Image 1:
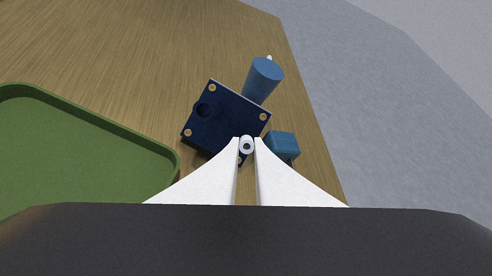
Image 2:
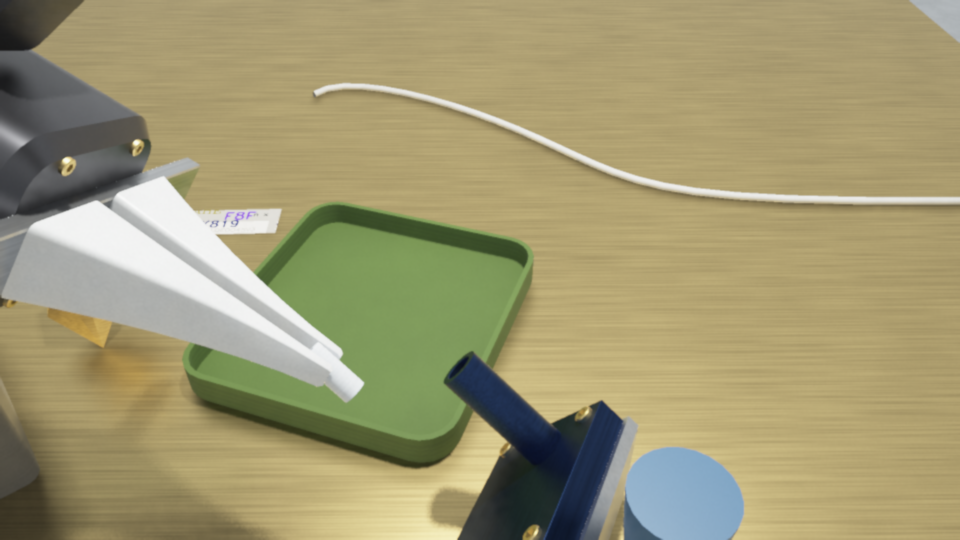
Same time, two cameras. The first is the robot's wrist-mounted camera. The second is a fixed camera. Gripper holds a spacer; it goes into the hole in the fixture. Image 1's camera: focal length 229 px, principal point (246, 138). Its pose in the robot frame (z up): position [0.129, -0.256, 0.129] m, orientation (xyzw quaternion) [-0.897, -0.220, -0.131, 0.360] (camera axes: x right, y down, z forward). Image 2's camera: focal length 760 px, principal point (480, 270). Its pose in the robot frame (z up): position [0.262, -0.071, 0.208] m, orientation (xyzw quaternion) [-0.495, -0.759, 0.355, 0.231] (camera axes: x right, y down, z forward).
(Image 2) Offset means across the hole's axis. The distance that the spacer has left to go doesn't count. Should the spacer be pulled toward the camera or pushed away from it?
pushed
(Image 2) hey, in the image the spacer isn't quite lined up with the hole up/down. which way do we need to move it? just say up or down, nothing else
up
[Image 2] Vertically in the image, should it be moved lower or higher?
Higher
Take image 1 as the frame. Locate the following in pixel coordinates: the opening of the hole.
(203, 110)
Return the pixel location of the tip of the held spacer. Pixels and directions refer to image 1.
(246, 141)
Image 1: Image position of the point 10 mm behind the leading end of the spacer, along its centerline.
(246, 144)
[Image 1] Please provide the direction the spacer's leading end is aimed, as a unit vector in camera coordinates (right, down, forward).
[-0.01, -0.13, 0.99]
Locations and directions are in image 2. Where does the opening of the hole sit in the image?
(458, 367)
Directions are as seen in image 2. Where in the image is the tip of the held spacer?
(354, 392)
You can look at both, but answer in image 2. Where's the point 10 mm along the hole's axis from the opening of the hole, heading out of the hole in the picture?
(436, 347)
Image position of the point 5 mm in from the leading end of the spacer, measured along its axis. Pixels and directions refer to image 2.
(342, 381)
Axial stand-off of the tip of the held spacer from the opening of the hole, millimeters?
22.8 mm
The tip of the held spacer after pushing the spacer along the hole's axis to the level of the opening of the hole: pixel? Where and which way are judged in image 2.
(410, 442)
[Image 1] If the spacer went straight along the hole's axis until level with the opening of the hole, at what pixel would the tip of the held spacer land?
(245, 136)
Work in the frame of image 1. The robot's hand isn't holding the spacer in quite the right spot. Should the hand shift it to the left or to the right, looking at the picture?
It should shift it to the left.
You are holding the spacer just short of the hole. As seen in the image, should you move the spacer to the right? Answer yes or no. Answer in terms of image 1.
No
